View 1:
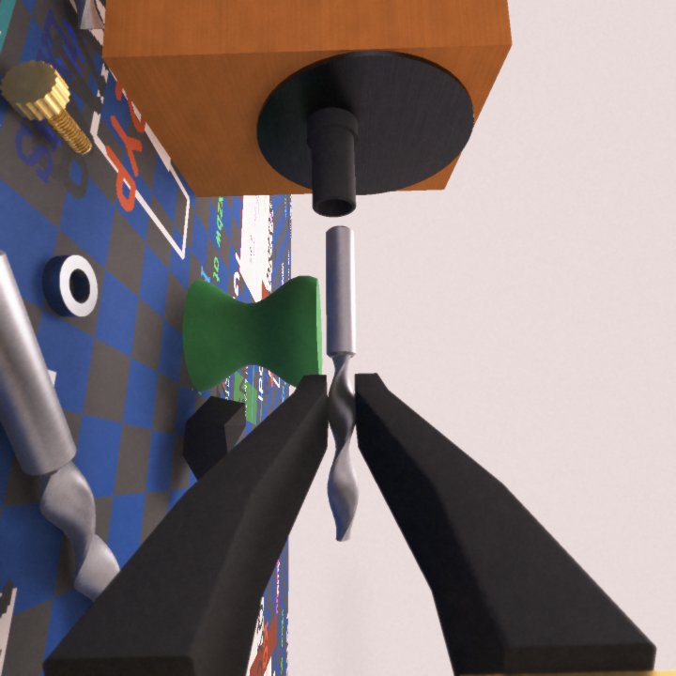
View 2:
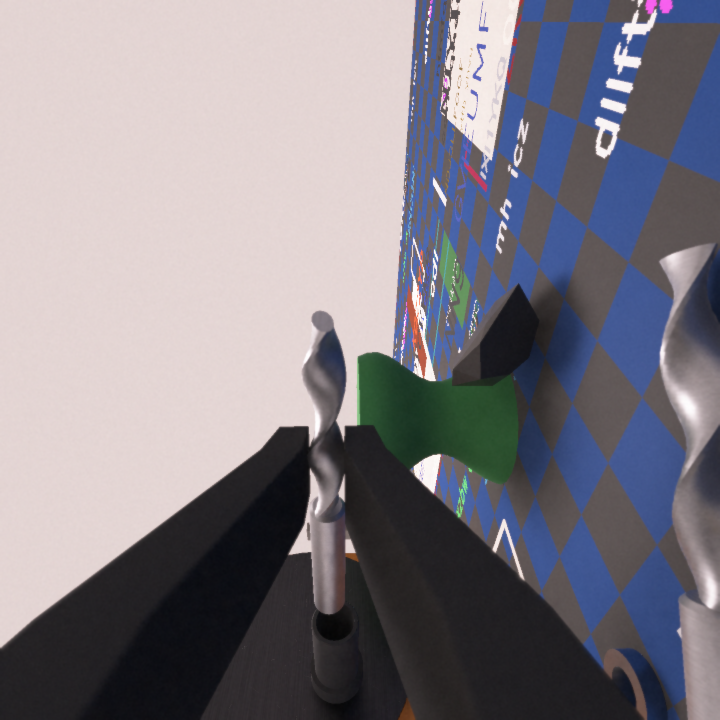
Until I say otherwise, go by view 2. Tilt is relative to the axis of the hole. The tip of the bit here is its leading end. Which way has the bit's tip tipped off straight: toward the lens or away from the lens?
Away from the lens, by 3°.
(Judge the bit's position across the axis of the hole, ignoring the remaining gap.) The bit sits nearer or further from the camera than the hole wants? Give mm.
Further, 2.7 mm.
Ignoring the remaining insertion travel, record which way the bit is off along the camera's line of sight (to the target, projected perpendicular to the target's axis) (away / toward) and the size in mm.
Away, 2.7 mm
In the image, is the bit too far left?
Yes
